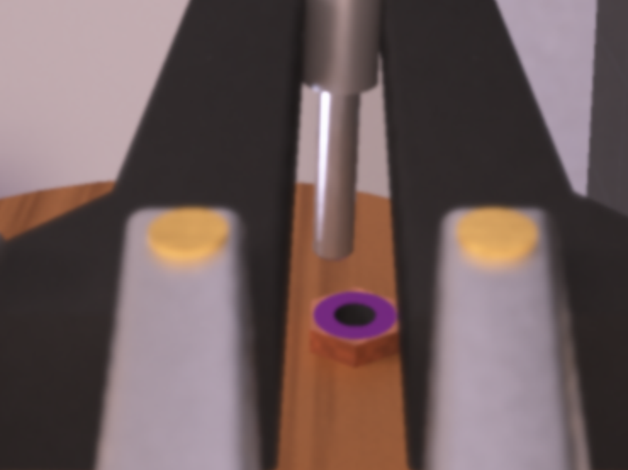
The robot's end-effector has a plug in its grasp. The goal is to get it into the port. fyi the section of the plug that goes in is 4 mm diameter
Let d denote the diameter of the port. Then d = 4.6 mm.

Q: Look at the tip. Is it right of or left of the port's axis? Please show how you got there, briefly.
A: Tip at (332, 254), port at (354, 315)
Gap along the axis ≈ 12.9 mm
Pushed straight in, it lands at (331, 369)
Its miss has a component of 22.4 px left
Scale that way ≈ 9.72 px/mm
Offset = 22.4 / 9.72 = 2.3 mm
Final answer: Left
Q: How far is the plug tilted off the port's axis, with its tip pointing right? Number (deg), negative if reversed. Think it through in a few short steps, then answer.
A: Tip at (332, 254)
20 mm back along its center line: (340, 60)
If it were straight, that would be at (334, 63)
The difference has a component of 6.3 px right
At about 10.77 px/mm, that's 6.3 / 10.77 = 0.6 mm
Its rear end leans asin(0.6 / 20) = 2° that way, so its tip points left
Final answer: -2
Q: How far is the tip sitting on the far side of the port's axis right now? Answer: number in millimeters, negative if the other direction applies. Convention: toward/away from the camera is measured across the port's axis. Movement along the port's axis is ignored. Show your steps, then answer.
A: Tip at (332, 254), port at (354, 315)
Gap along the axis ≈ 12.9 mm
Pushed straight in, it lands at (331, 369)
Its miss has a component of 54.5 px towards the camera
Scale that way ≈ 5.69 px/mm
Offset = 54.5 / 5.69 = 9.6 mm
Final answer: -9.6
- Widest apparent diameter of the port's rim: 43 px
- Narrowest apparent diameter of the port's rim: 24 px
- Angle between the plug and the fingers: 93°
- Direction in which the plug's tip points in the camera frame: [-0.04, 0.97, 0.25]
